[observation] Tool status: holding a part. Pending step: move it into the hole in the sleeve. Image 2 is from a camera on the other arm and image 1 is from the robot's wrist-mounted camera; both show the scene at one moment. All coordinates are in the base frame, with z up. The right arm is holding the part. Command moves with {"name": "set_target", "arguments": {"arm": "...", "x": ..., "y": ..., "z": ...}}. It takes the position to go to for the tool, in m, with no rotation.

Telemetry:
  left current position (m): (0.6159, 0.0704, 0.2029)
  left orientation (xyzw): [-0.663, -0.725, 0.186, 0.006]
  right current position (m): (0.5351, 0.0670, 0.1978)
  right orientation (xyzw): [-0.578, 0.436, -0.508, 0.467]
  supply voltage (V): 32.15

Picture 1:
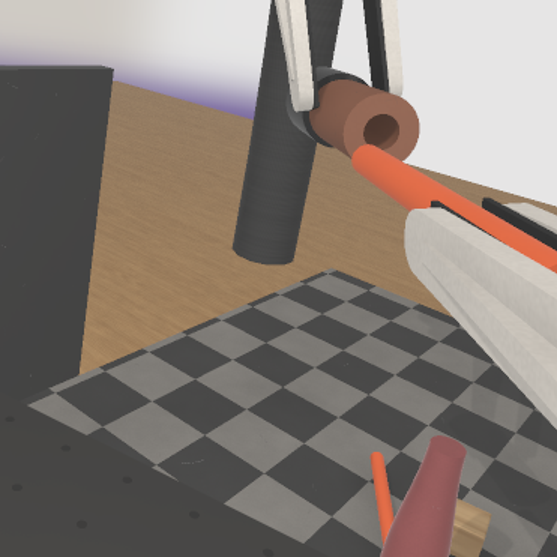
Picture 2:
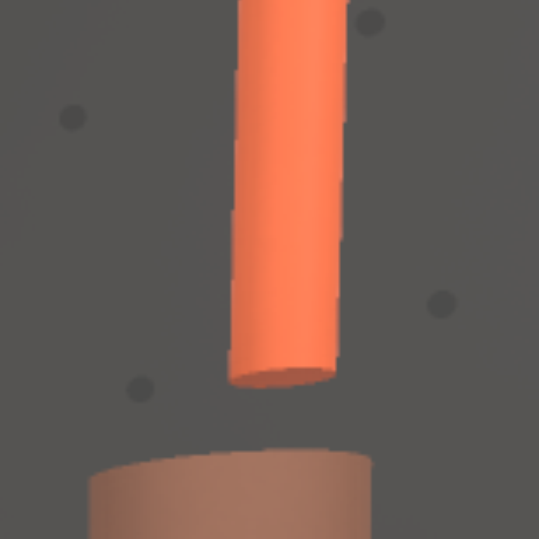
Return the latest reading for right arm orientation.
[-0.578, 0.436, -0.508, 0.467]

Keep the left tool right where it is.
{"name": "set_target", "arguments": {"arm": "left", "x": 0.6159, "y": 0.0704, "z": 0.2029}}
